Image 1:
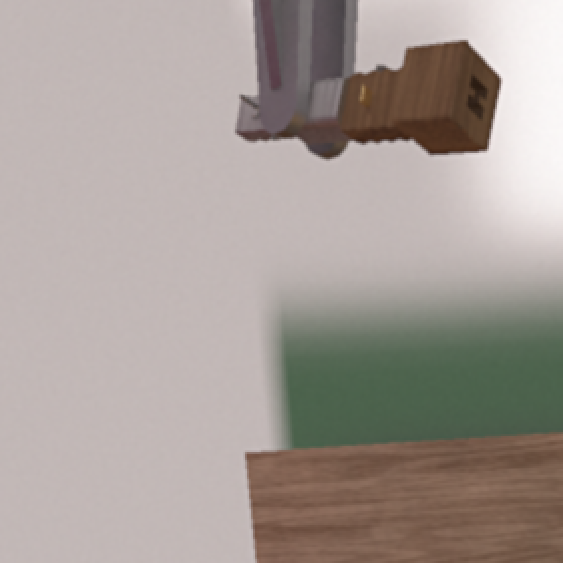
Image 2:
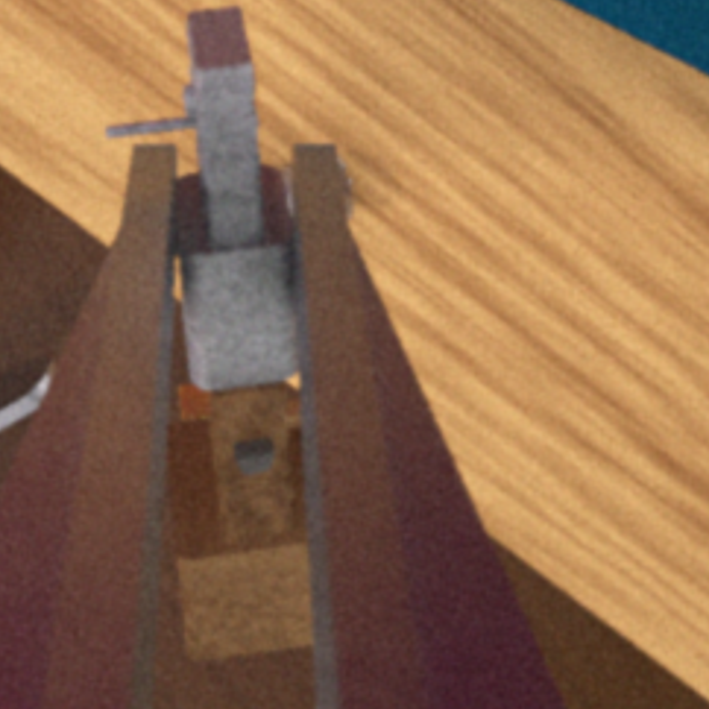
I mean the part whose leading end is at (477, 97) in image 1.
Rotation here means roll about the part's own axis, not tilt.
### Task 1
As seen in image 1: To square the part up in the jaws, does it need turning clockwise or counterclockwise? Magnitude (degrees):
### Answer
Counterclockwise, 7°
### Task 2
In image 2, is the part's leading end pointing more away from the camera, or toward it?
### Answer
Away
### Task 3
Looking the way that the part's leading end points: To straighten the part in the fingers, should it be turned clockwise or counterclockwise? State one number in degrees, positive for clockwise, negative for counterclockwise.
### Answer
7
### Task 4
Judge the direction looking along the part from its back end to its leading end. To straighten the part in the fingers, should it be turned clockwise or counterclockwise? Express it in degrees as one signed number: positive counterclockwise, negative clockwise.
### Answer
-7
